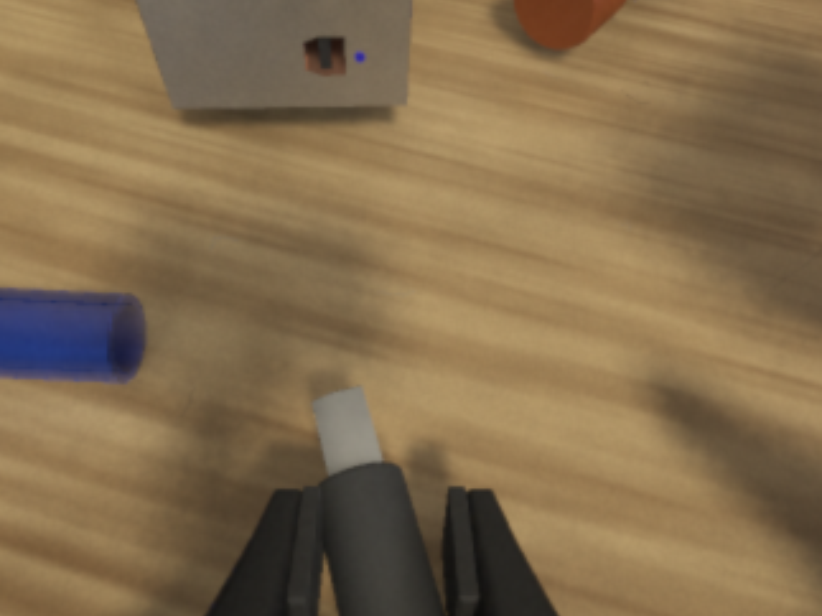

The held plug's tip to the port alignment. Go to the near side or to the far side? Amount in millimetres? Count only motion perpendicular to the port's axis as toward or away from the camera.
Near side, 8.8 mm

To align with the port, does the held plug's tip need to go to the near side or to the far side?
Near side
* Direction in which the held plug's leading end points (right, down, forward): [-0.30, -0.81, 0.50]
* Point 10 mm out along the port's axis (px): (326,90)
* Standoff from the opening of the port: 68.7 mm
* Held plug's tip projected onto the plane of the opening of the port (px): (328,95)
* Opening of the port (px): (325,56)

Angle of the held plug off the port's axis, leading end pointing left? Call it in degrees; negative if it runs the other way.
11

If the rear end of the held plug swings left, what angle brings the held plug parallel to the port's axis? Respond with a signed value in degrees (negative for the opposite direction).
11
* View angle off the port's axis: 35 degrees
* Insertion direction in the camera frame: [-0.11, -0.85, 0.52]
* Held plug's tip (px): (337,402)
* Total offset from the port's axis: 8.8 mm
